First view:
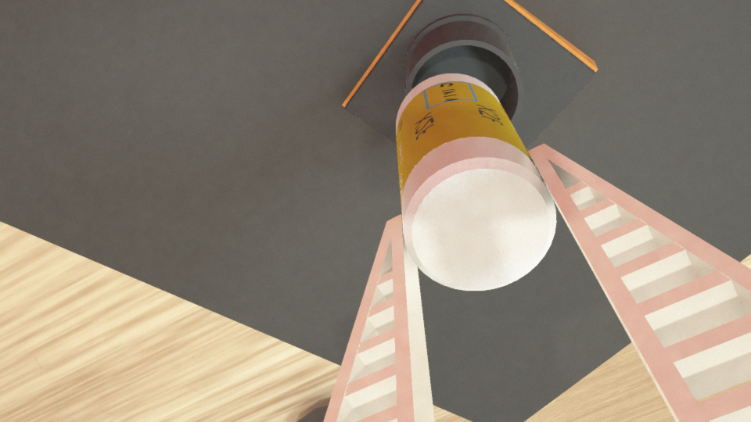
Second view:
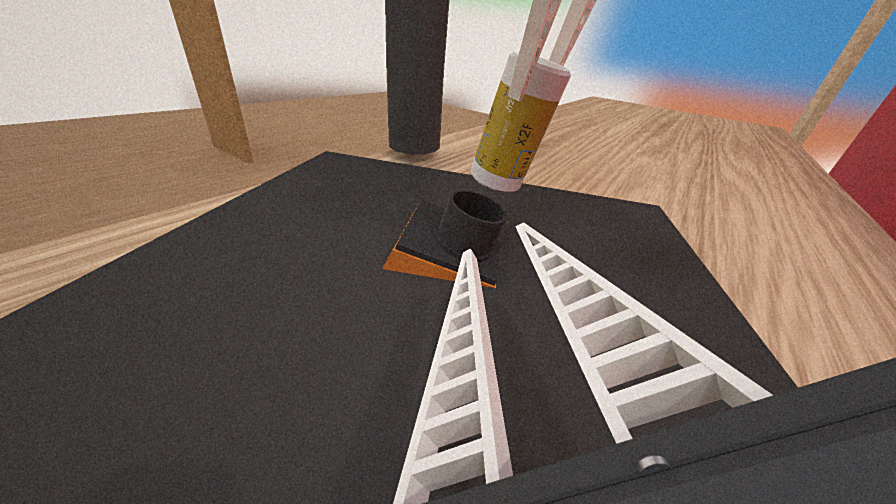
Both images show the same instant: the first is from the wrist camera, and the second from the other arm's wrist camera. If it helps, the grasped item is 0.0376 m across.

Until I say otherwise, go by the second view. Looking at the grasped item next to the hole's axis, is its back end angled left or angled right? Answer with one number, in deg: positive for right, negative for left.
-2
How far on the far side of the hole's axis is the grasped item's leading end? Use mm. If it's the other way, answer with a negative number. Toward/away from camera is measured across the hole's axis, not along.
+5.4
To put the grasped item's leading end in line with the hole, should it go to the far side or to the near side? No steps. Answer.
Near side
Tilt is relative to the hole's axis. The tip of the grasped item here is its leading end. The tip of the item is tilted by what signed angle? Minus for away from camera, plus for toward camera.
-4°
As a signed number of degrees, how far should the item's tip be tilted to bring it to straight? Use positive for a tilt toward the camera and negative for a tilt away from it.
+4°
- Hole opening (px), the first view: (463, 98)
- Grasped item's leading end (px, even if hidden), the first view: (448, 124)
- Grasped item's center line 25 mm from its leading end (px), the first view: (456, 151)
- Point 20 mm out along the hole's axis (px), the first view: (465, 117)
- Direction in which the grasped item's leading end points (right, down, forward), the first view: [0.00, -0.46, 0.89]
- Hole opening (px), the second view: (478, 205)
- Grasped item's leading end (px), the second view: (494, 179)
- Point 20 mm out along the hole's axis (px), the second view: (489, 181)
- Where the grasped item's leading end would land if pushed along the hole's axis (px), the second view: (483, 204)
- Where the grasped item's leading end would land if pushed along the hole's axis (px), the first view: (447, 104)
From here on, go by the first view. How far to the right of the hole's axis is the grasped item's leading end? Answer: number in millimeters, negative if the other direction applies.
-6.0
